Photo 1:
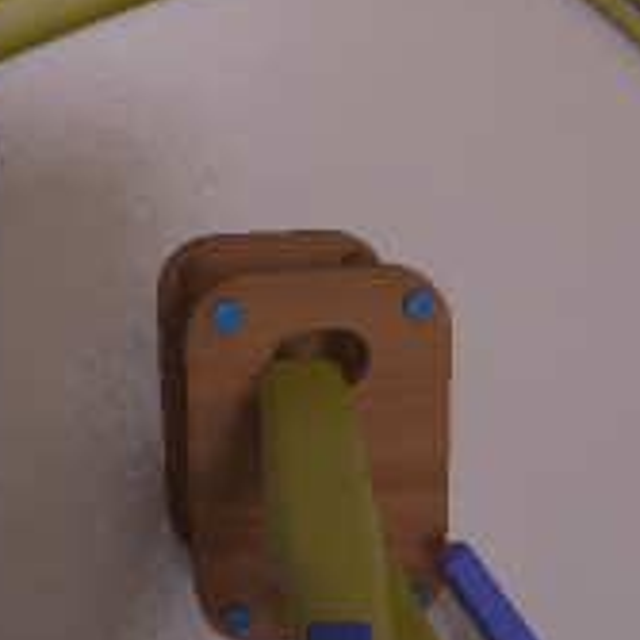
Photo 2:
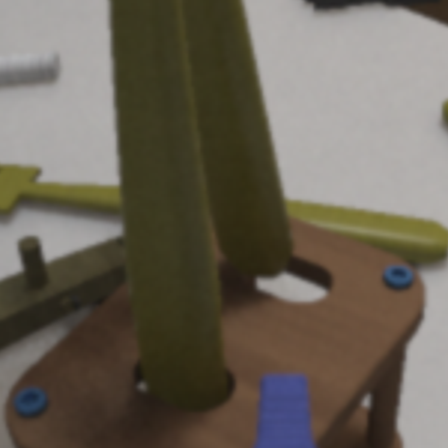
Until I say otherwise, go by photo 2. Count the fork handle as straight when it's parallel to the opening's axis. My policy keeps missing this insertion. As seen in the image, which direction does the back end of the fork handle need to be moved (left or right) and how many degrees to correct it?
Right, 9.7 degrees
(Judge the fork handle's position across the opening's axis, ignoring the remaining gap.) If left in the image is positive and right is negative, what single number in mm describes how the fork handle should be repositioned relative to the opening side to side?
-3.5 mm
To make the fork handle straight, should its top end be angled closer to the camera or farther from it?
It should be angled closer to the camera.
